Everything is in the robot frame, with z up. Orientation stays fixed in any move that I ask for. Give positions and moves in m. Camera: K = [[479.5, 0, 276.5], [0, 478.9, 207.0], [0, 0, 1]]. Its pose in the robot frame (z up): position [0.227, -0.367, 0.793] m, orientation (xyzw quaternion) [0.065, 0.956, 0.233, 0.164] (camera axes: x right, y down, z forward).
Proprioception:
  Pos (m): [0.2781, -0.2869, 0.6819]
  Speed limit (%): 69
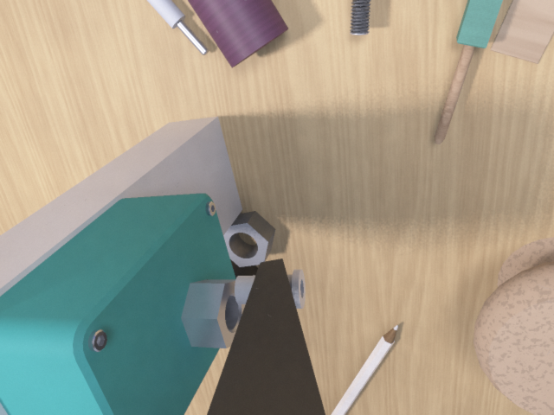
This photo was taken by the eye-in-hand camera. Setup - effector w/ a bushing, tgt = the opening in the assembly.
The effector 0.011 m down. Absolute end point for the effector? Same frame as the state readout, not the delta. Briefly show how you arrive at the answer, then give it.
Now at [0.2781, -0.2869, 0.6819]
Move by [0.0000, 0.0000, -0.0110]
x: 0.2781 + 0.0000 = 0.2781
y: -0.2869 + 0.0000 = -0.2869
z: 0.6819 - 0.0110 = 0.6709
=> [0.2781, -0.2869, 0.6709]
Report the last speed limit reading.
69%
